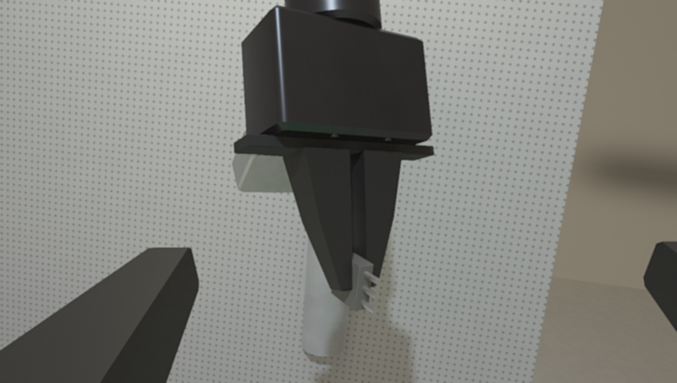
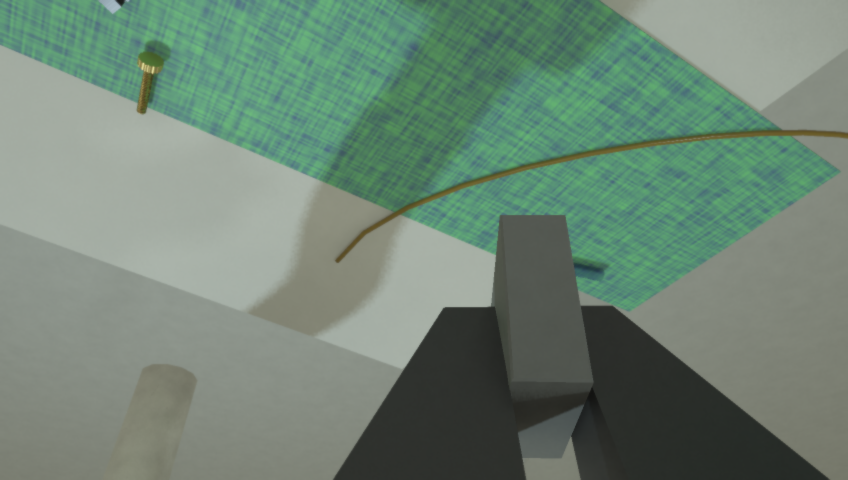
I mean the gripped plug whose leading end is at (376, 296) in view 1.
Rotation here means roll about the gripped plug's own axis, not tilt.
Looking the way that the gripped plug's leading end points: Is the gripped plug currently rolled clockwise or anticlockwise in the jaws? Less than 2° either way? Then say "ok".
ok

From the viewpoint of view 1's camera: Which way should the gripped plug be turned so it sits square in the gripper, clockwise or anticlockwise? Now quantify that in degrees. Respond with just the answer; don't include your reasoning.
2° clockwise

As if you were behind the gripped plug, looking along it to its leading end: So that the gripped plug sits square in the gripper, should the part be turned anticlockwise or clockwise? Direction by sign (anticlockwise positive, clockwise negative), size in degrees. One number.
2

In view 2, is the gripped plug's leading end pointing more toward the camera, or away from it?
away

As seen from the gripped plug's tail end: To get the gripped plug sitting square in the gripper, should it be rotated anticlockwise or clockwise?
anticlockwise
